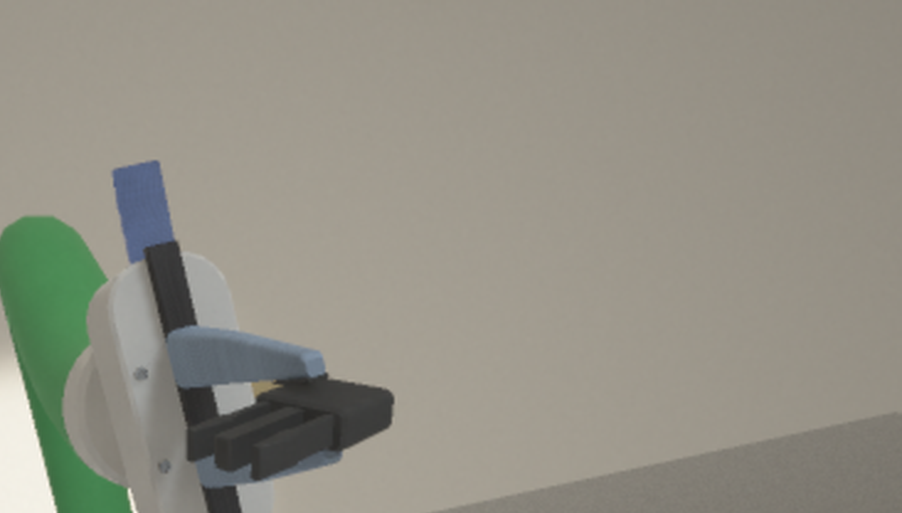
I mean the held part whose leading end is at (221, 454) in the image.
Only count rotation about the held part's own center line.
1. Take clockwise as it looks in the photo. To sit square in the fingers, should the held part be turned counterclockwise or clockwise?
Counterclockwise
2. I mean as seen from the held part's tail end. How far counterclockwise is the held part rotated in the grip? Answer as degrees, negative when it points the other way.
17
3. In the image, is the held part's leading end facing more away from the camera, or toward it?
Toward
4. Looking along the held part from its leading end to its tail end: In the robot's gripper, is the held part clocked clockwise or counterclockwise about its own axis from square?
Clockwise
